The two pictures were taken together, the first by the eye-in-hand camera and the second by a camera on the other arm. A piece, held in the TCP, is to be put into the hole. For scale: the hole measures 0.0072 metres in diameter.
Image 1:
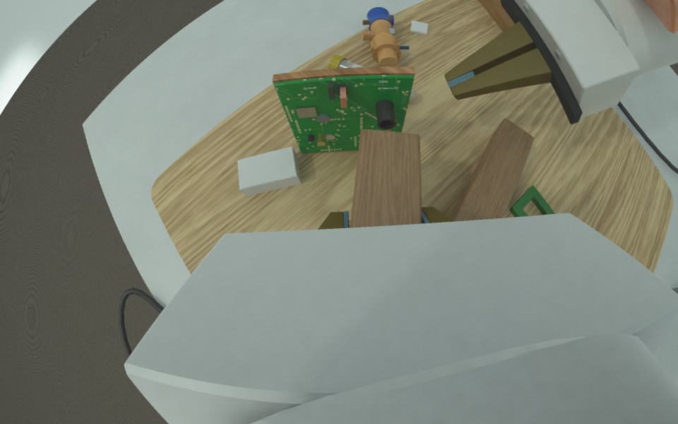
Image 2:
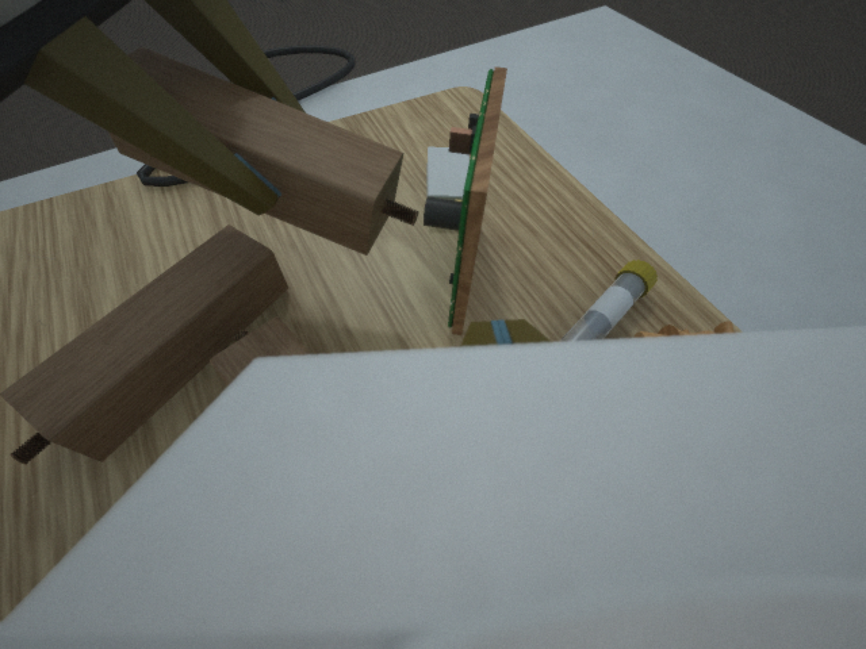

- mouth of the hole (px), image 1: (386, 124)
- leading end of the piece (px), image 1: (388, 132)
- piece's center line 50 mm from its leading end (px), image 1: (384, 216)
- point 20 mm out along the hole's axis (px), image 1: (390, 157)
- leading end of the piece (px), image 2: (416, 218)
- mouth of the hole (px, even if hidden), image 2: (425, 211)
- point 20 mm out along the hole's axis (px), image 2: (371, 203)
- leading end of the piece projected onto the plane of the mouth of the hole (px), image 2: (425, 220)
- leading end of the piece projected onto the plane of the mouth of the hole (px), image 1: (388, 127)
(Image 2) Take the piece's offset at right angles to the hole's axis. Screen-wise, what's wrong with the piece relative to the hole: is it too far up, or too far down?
It's too far down on the screen.
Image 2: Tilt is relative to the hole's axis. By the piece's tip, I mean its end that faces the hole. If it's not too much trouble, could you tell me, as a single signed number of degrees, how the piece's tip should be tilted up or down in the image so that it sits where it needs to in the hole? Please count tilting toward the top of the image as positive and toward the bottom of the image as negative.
+13°
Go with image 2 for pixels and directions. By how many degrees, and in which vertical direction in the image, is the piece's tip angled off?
13° down
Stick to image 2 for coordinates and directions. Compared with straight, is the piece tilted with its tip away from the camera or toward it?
It's tilted with its tip away from the camera.
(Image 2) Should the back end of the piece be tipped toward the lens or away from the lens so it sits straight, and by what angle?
Away from the lens, 2°
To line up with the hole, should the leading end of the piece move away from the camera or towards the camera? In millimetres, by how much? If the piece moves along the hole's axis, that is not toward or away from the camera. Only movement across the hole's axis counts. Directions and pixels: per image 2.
towards, 1.4 mm
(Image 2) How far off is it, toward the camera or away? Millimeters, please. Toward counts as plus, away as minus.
-1.4 mm
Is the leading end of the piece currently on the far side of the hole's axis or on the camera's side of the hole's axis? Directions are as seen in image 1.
far side
